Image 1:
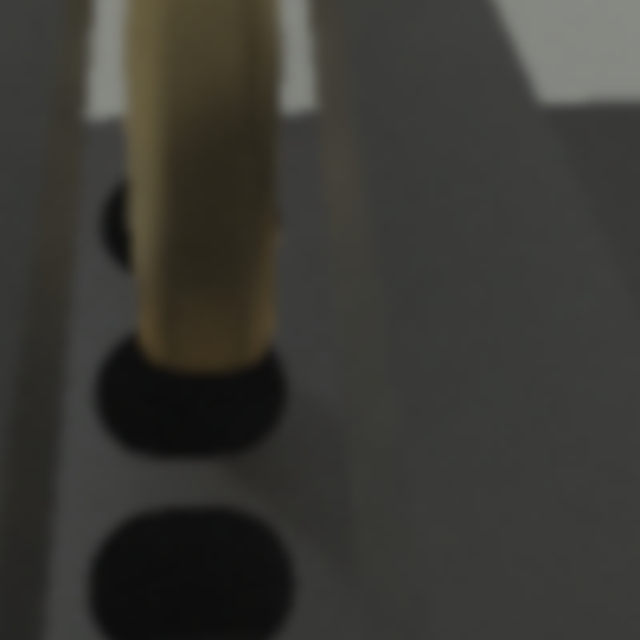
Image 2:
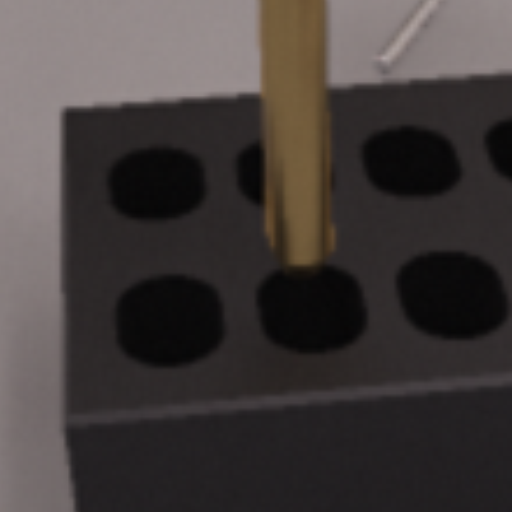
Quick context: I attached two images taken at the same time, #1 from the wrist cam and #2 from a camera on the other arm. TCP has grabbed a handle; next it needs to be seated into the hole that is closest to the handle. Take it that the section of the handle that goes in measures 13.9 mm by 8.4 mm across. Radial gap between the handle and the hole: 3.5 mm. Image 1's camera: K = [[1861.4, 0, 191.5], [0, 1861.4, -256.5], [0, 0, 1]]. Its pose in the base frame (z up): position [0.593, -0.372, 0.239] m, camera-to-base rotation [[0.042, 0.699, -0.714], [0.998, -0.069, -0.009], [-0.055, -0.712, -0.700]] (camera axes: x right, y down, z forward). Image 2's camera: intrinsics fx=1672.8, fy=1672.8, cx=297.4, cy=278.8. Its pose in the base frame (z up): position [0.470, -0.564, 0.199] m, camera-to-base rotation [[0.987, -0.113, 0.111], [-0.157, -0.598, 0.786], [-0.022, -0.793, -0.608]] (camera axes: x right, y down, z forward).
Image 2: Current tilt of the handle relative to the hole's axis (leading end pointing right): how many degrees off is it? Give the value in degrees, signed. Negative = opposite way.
0

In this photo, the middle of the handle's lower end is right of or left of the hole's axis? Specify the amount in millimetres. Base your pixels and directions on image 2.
Left, 1.4 mm

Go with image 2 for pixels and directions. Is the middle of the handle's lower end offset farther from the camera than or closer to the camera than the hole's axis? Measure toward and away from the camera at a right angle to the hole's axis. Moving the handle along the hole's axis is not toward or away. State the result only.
Farther

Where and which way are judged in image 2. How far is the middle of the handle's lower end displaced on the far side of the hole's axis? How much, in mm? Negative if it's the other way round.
+1.9
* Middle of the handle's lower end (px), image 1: [206, 347]
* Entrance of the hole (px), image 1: [190, 389]
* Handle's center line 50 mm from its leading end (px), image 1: [203, 65]
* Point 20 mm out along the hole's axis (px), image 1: [179, 295]
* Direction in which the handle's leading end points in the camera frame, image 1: [0.01, 0.71, 0.70]
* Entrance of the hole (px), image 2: [311, 306]
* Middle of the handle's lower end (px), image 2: [300, 261]
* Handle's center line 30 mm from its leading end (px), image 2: [294, 72]
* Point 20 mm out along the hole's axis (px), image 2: [309, 191]
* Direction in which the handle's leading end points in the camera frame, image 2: [0.03, 0.82, 0.57]
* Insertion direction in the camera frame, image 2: [0.02, 0.79, 0.61]
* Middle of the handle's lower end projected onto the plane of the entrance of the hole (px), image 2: [301, 298]
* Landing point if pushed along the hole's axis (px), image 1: [209, 377]
